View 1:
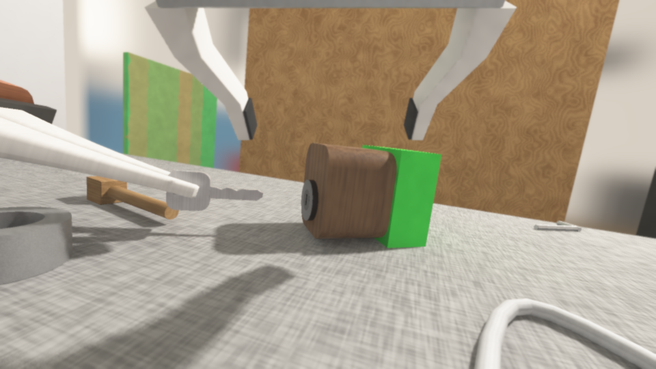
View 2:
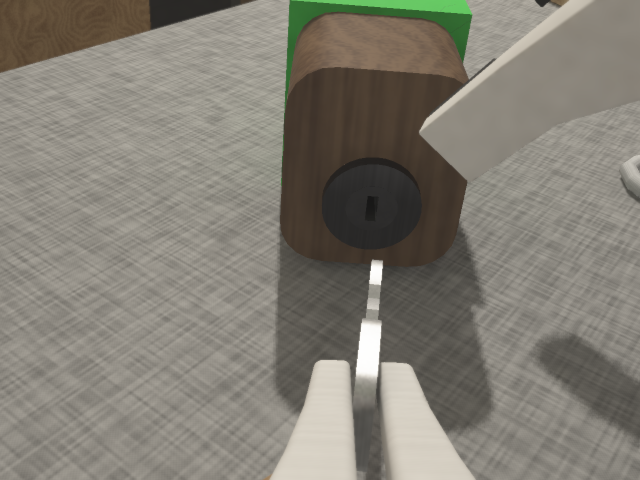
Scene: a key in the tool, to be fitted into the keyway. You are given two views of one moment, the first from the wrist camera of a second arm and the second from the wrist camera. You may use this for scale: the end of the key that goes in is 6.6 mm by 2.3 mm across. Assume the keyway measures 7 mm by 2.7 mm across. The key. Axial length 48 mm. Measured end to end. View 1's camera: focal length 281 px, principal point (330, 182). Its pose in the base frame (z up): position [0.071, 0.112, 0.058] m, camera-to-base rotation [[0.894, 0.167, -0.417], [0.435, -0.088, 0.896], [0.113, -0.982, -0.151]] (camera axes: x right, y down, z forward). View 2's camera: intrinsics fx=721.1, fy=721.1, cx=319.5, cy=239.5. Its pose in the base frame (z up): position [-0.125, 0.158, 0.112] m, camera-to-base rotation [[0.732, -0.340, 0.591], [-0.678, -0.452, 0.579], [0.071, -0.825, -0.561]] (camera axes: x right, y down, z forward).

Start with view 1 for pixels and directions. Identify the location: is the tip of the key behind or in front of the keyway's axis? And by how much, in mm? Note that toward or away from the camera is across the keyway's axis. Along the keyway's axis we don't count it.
In front, 0.5 mm
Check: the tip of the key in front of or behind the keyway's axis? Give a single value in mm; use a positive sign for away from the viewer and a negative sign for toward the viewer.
-0.5
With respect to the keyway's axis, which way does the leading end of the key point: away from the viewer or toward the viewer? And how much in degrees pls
Toward, 5°
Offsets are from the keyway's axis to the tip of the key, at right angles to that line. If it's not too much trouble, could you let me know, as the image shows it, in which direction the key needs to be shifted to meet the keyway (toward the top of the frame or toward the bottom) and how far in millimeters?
Toward the bottom of the frame, 2.0 mm
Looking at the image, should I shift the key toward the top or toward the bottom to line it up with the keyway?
Shift it toward the bottom of the image.
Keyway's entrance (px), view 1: (306, 199)
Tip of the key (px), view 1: (262, 194)
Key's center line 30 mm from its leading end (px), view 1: (204, 191)
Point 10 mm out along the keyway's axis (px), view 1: (289, 199)
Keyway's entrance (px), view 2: (371, 208)
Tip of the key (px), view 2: (377, 263)
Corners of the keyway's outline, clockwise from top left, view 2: (367, 195), (378, 196), (375, 221), (364, 220)
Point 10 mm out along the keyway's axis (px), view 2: (373, 231)
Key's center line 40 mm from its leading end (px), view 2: (363, 403)
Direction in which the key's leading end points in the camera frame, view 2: [0.12, -0.55, 0.83]
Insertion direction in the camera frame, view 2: [0.02, -0.56, 0.83]
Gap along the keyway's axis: 25.5 mm
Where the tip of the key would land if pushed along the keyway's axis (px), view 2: (372, 201)
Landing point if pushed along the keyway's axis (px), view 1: (306, 196)
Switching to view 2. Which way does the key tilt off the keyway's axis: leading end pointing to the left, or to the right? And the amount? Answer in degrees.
Right, 6°
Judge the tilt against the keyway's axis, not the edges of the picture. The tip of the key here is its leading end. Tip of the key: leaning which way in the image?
Right
